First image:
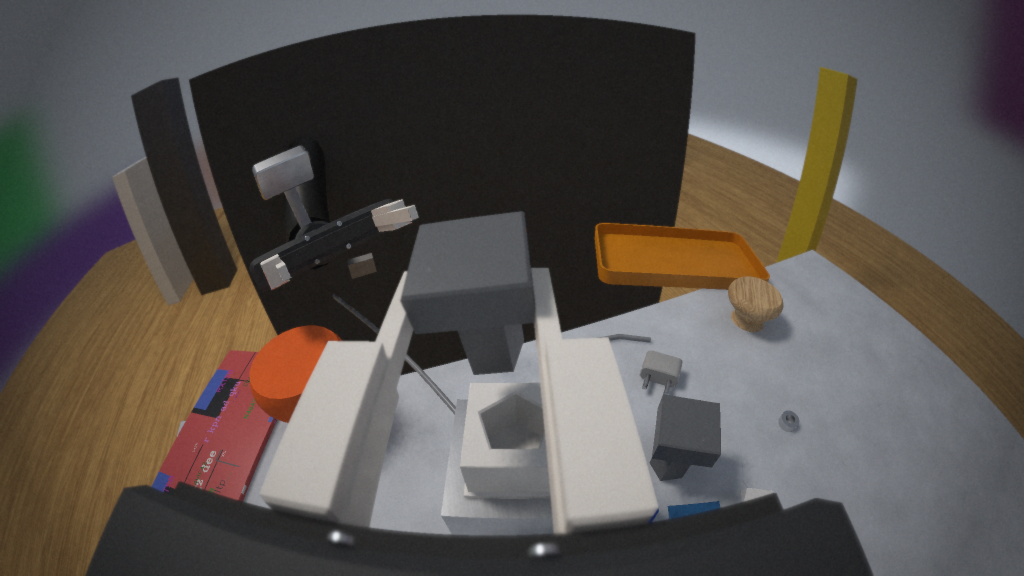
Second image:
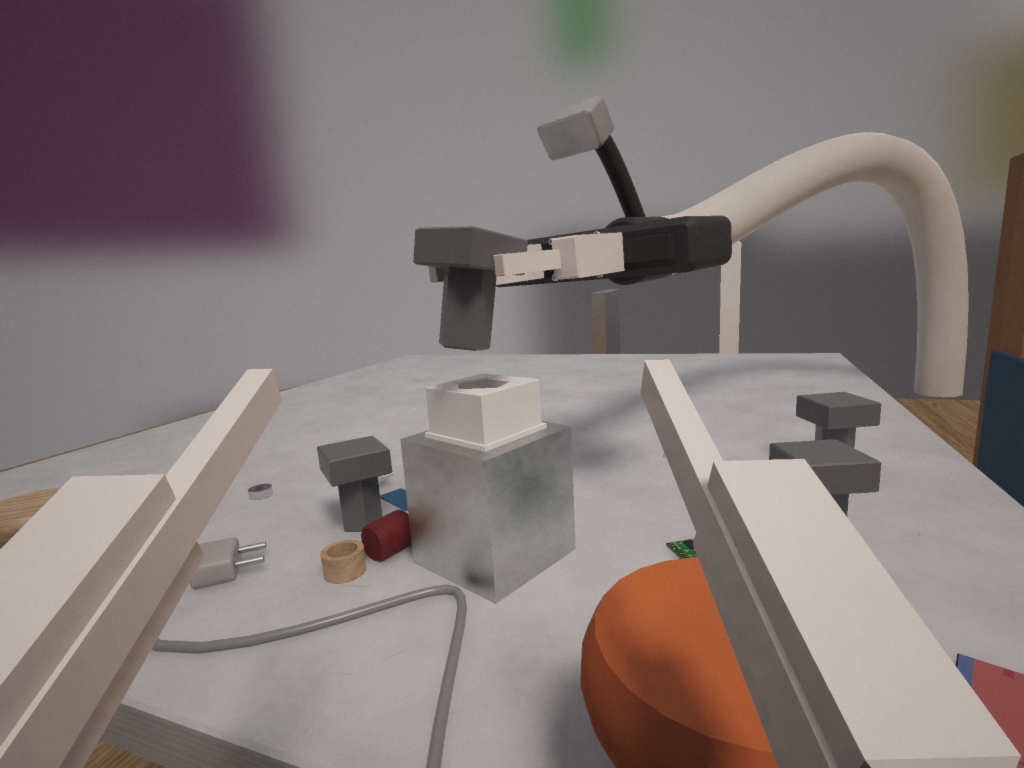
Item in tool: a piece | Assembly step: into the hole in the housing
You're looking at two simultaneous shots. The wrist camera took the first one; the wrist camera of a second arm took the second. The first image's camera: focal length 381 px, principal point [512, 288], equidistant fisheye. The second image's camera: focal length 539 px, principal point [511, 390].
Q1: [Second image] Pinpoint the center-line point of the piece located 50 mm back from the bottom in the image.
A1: [471, 249]

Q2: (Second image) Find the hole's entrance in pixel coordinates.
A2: [482, 383]

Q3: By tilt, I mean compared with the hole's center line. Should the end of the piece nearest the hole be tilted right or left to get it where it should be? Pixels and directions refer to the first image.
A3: left

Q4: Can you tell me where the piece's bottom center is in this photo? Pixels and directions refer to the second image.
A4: [463, 347]

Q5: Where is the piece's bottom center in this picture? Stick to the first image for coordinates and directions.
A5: [493, 352]

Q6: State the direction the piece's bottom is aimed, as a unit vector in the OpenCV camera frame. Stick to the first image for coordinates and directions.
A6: [0.12, 0.71, 0.69]

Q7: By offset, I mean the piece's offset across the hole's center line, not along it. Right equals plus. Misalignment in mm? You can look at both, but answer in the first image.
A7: -6.7 mm

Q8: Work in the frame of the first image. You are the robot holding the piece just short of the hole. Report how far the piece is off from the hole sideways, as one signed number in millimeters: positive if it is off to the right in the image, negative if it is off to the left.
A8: -6.7 mm

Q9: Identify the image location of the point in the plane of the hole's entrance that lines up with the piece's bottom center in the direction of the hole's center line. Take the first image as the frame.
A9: [497, 386]

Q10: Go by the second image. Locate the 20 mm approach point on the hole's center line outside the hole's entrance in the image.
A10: [479, 348]

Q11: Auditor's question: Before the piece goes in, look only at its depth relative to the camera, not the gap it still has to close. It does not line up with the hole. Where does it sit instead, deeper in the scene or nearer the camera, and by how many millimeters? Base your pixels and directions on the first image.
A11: Deeper in the scene, 21.5 mm

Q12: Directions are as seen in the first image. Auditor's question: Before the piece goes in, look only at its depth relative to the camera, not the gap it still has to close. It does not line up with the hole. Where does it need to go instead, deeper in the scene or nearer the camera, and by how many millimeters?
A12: Nearer the camera, 21.5 mm

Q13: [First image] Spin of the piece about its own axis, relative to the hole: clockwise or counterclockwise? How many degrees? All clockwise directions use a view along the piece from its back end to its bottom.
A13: counterclockwise, 2°

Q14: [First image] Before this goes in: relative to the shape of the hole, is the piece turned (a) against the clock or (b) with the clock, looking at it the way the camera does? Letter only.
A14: a

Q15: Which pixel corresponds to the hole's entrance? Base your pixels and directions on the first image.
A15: [515, 421]

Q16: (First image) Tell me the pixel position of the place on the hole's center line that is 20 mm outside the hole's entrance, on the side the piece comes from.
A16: [513, 394]

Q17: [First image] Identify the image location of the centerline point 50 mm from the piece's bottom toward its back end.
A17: [471, 267]

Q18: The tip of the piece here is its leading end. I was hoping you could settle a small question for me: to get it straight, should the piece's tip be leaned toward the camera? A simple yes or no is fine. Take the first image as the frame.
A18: Yes

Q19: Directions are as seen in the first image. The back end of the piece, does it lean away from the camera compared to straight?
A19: No

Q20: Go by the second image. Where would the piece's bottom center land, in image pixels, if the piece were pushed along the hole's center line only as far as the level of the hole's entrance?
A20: [466, 391]

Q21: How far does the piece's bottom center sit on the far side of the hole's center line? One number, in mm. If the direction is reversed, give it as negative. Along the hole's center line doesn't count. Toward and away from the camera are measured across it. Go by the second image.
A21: -20.6

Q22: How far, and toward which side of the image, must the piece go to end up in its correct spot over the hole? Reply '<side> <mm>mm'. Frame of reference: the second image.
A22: right 9.1mm
